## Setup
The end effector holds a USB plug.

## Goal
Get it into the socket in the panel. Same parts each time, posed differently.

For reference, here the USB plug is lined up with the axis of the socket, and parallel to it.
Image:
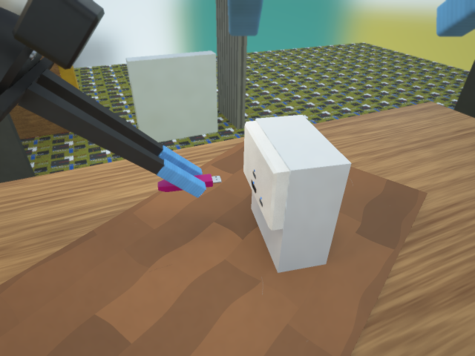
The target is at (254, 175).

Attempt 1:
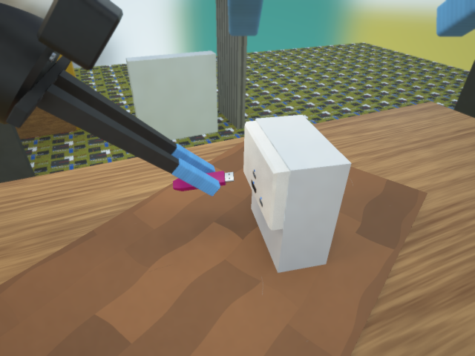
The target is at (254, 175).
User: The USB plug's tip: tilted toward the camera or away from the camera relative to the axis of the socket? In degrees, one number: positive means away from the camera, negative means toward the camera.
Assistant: -16
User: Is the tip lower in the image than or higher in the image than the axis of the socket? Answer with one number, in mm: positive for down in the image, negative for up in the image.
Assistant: -0.8
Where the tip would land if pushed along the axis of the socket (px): (255, 174)
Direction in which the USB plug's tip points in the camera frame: [0.99, -0.14, -0.08]

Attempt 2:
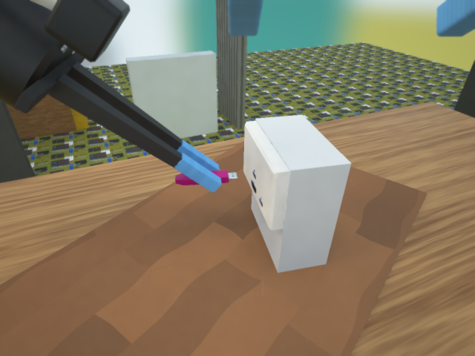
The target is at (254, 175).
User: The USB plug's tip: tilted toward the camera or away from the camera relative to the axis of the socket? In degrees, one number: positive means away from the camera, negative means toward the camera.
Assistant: -4
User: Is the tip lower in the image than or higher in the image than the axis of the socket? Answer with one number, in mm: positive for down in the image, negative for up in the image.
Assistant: -1.1
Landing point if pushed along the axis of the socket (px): (253, 173)
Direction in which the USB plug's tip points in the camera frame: [0.99, -0.06, 0.12]

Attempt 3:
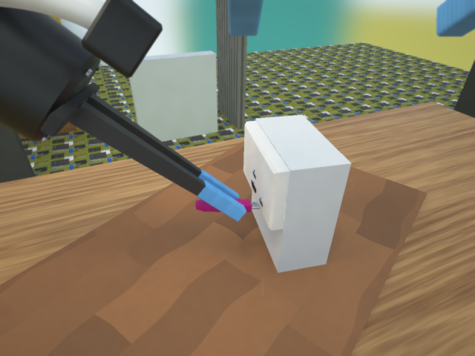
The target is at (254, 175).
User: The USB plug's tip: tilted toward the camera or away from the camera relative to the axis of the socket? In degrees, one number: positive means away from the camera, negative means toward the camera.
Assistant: 4
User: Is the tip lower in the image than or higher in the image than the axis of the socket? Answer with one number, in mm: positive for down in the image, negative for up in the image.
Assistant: 24.3
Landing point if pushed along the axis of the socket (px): (261, 205)
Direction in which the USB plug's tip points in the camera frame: [0.97, 0.03, 0.26]

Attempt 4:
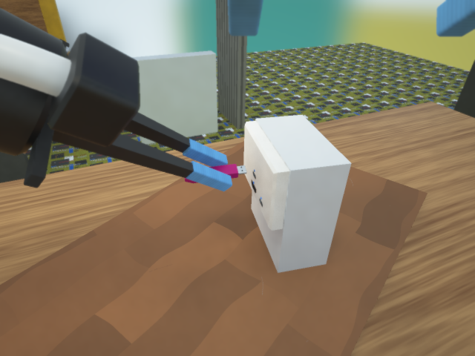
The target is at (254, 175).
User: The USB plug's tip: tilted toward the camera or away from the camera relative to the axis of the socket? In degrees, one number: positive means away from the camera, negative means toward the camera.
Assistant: -3
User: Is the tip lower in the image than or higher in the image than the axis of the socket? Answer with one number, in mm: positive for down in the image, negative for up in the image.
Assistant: -5.3
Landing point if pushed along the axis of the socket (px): (254, 168)
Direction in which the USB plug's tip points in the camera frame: [0.98, -0.13, 0.14]

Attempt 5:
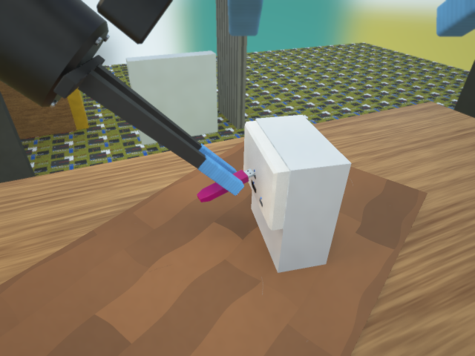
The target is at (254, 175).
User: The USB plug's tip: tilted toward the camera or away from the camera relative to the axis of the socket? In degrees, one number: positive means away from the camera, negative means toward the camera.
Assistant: 7
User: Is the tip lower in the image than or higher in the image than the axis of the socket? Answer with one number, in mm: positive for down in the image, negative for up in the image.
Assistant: -3.0
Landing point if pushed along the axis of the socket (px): (254, 171)
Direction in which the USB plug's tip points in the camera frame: [0.85, -0.43, 0.30]

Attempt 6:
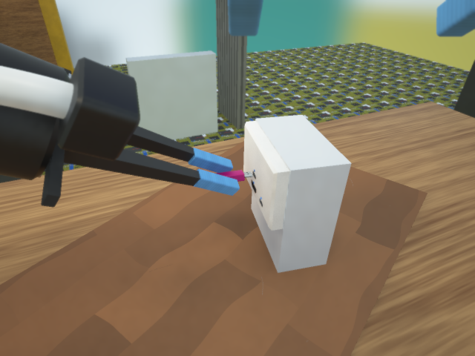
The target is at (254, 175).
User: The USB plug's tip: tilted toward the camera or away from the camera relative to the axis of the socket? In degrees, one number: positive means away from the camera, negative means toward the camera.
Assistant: -1
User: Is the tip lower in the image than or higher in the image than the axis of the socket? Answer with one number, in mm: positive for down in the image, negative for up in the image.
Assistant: -1.1
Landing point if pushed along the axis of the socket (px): (253, 173)
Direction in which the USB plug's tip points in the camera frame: [0.98, -0.13, 0.17]

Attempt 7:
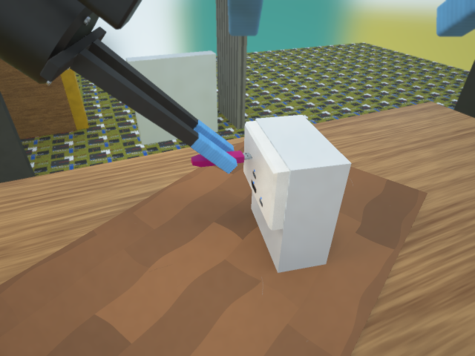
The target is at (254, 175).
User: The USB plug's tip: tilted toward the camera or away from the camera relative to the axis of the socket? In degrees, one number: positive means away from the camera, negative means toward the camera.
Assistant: 7
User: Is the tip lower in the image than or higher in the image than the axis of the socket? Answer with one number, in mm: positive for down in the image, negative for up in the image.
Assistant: -16.1
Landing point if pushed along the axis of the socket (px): (251, 155)
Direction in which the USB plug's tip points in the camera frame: [0.94, -0.11, 0.31]
